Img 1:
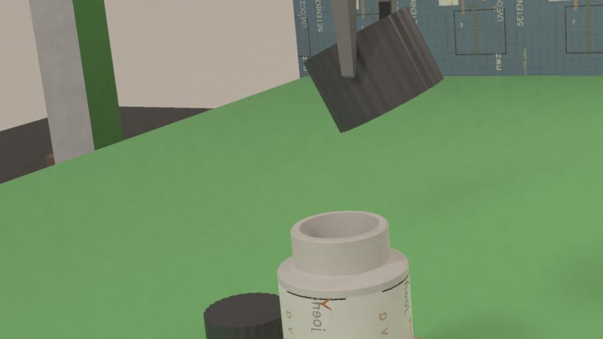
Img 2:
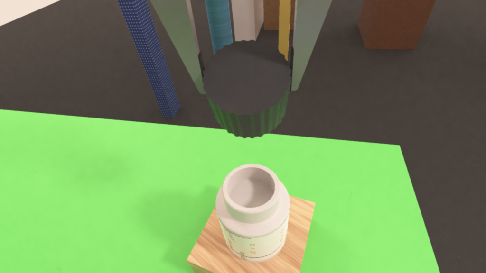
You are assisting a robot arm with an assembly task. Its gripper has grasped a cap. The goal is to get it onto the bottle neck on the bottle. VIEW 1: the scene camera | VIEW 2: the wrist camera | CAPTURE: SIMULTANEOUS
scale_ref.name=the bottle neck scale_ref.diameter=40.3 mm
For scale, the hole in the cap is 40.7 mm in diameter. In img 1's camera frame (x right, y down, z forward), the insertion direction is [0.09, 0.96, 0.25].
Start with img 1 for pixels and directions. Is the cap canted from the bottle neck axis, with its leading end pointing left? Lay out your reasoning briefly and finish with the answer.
Leading end at (391, 105)
20 mm back along its center line: (367, 59)
If it were straight, that would be at (388, 53)
The difference has a component of 20.9 px left
At about 2.63 px/mm, that's 20.9 / 2.63 = 7.9 mm
Its top leans asin(7.9 / 20) = 23° that way, so its leading end points right
So: no
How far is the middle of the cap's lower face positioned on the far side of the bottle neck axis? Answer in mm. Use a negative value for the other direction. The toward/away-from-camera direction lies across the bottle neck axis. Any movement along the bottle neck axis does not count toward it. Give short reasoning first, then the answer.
Img 1: leading end at (391, 105), bottle neck at (339, 225)
Img 2: leading end at (249, 104), bottle neck at (250, 186)
Let g be the gap along the axis, d the offset away from img 1's camera, and s the offset to the right in img 1
s ≈ 24.2 mm
In img 1 it looks 44.2 mm out along the axis: 0.95 g + 0.31 d - 0.01 s = 44.2
In img 2 it looks 4.0 mm across the axis (right is positive): -0.98 d - 0.21 s = 4.0
Solving: g = 49.8 mm, d = -9.3 mm
So: -9.3
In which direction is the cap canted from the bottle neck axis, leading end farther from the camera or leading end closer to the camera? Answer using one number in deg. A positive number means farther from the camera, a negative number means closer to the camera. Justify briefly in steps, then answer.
If it were straight, the cap would be seen about 79° from end-on
It's seen about 86° from end-on
Its top leans 86 - 79 = 7° farther from the camera, so its leading end points closer to the camera
So: -7
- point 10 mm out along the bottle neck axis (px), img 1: (337, 201)
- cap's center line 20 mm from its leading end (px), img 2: (247, 86)
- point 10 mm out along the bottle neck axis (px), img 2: (250, 177)
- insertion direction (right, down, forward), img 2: [0.08, 0.71, 0.70]
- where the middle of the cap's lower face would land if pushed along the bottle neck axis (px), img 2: (253, 157)
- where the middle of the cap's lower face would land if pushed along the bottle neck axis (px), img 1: (399, 227)
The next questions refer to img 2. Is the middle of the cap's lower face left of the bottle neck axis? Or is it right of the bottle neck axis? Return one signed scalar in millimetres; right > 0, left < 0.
3.5
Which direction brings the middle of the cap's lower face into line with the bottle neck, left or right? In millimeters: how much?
3.5 mm left
